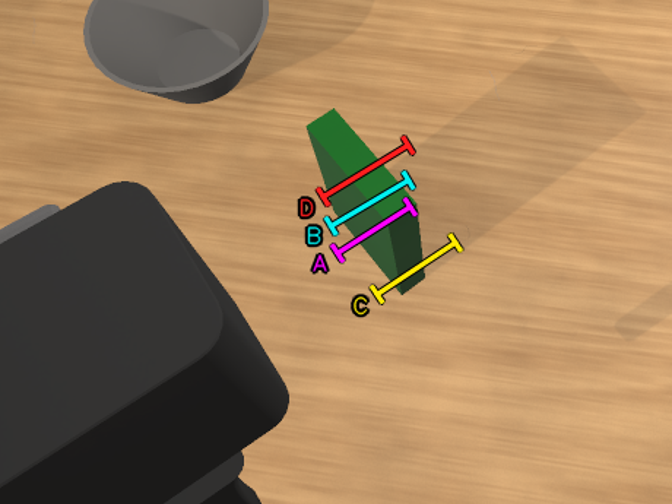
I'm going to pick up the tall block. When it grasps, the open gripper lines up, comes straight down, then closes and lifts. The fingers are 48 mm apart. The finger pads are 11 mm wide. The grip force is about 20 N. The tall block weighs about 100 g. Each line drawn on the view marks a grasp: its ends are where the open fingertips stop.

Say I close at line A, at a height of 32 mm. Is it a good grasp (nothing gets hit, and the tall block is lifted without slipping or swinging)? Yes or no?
Yes
